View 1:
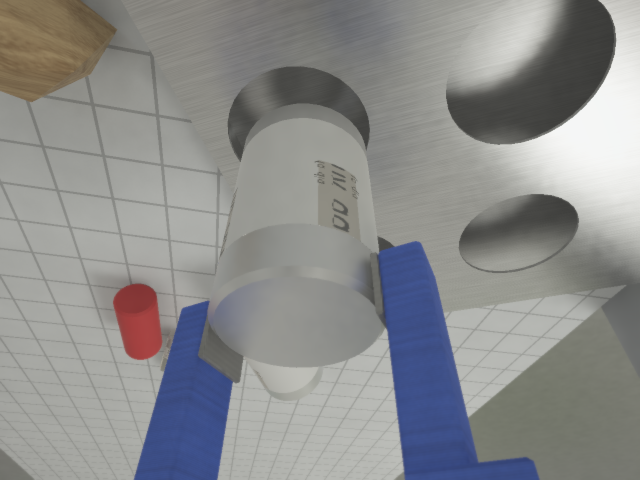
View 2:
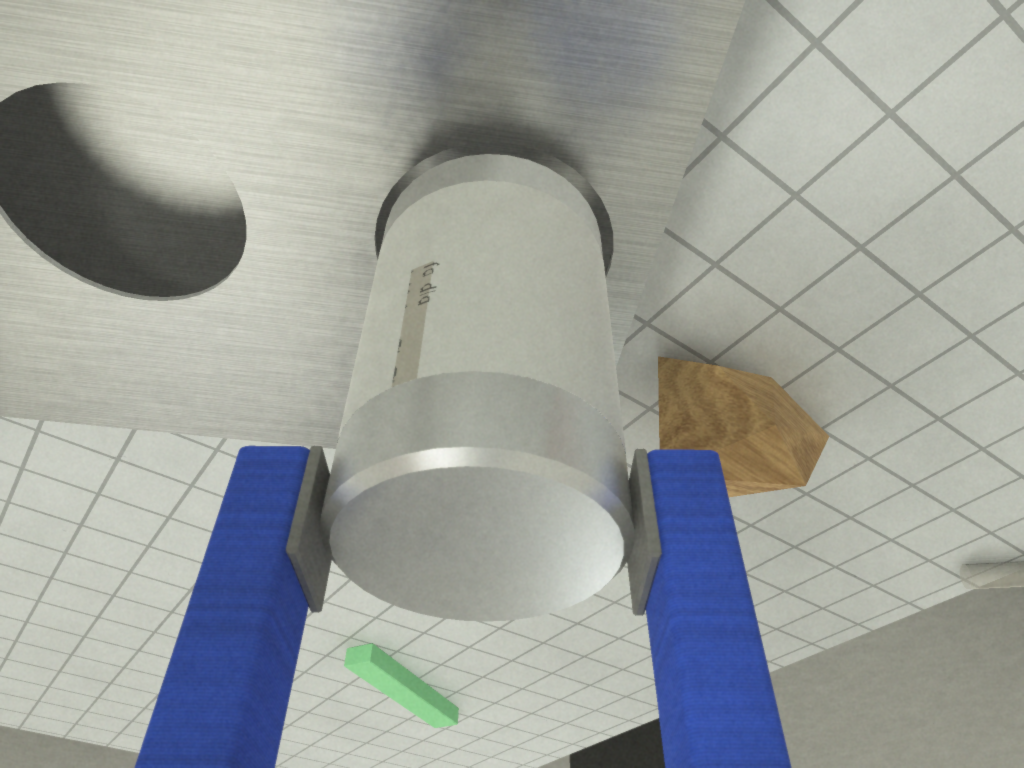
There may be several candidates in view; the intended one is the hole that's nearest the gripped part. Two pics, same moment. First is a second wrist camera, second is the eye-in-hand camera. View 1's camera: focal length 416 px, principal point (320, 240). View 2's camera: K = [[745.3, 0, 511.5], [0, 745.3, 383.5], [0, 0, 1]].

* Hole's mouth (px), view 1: (299, 136)
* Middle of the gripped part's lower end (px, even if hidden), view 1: (305, 157)
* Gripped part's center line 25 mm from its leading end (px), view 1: (303, 193)
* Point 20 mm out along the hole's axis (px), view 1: (297, 162)
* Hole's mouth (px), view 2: (494, 252)
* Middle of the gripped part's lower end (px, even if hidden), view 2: (493, 247)
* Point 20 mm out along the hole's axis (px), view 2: (492, 301)
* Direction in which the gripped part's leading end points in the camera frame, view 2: [0.01, -0.73, 0.69]
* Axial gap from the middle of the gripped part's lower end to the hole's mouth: 7.3 mm
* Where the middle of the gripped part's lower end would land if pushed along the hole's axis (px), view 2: (493, 230)
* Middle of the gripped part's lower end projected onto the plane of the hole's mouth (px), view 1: (305, 148)

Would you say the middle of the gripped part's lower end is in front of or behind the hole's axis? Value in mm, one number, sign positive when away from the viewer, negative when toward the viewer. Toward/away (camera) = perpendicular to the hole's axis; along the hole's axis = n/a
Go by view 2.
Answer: -6.8

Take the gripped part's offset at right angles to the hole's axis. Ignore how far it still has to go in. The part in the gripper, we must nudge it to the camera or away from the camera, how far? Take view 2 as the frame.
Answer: Away from the camera, 6.8 mm.

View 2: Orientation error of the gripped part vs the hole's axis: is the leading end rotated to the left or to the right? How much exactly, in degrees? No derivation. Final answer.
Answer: 0 deg

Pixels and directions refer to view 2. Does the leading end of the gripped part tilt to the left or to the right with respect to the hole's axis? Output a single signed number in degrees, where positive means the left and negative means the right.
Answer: 0

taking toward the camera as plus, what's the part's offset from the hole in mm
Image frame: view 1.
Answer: -5.9 mm

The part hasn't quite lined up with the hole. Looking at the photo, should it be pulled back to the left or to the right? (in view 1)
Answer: It should be pulled back to the left.

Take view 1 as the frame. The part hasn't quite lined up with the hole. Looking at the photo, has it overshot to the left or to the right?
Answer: It has overshot to the right.

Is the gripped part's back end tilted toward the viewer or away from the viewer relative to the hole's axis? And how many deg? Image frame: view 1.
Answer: 0 deg

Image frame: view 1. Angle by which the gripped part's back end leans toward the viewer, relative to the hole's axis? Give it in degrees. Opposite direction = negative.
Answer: 0
